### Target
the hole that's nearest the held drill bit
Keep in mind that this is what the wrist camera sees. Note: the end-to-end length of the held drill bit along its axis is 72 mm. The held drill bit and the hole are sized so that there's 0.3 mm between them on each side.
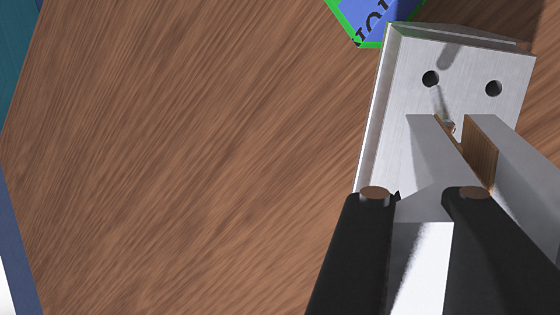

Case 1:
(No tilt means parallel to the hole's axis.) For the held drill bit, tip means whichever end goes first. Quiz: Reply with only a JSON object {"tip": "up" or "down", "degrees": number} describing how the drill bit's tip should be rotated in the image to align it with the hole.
{"tip": "down", "degrees": 3}
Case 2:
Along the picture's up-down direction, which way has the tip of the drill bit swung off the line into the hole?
Upward
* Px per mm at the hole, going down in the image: 3.1
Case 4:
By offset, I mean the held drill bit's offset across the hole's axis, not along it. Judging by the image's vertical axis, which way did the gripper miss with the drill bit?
Down
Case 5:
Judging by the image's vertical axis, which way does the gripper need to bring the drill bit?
Up
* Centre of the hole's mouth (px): x=430, y=79
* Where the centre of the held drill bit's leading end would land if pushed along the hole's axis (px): x=427, y=83
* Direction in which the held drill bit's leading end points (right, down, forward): [0.16, -0.39, 0.91]
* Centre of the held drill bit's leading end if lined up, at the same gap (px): x=439, y=87
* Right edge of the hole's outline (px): x=439, y=79
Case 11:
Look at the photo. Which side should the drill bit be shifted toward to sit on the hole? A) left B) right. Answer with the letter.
B
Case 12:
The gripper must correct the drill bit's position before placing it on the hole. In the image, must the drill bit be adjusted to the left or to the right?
To the right
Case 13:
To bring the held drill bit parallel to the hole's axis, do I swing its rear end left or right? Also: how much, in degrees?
Right, 9 degrees
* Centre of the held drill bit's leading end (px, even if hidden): x=436, y=92
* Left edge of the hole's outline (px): x=422, y=79
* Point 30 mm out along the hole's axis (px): x=456, y=103
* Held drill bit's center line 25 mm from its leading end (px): x=443, y=119
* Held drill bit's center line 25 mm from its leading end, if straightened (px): x=459, y=115
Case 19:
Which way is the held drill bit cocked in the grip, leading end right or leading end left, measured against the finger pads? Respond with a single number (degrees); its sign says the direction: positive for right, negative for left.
9
